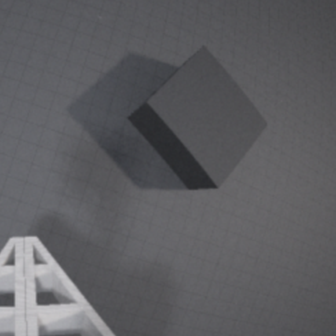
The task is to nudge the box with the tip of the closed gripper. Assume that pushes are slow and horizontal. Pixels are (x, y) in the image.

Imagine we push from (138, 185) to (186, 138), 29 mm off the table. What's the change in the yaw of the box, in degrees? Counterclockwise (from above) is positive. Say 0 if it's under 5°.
0
